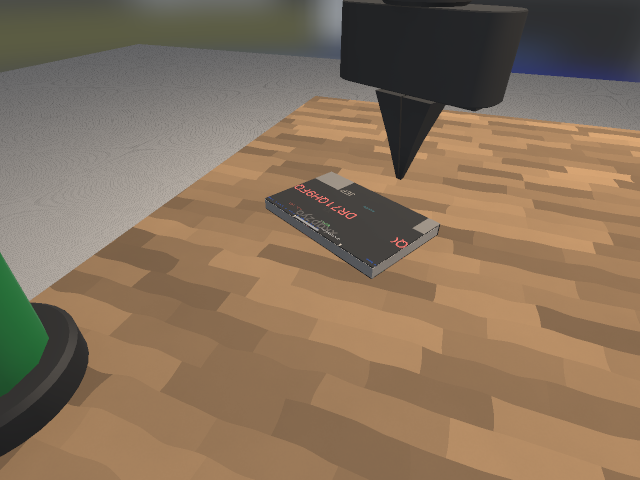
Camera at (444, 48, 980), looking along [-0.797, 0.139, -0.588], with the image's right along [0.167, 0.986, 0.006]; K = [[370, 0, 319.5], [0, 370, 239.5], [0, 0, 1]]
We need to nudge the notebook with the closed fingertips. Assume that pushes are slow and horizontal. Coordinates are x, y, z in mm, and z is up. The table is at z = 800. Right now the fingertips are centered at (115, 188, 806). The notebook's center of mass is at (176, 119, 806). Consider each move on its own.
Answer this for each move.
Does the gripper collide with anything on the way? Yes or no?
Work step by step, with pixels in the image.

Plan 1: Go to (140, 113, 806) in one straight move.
Path of the gripper's tip: (399, 178) to (333, 196)
Height above the table: 6 mm to 6 mm
After 48 mm, a finger hits the notebook at (356, 183).
Answer: Yes

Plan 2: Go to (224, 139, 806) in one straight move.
Path of the gripper's tip: (399, 178) to (386, 245)
Height above the table: 6 mm to 6 mm
After 55 mm, a finger hits the notebook at (389, 199).
Answer: Yes
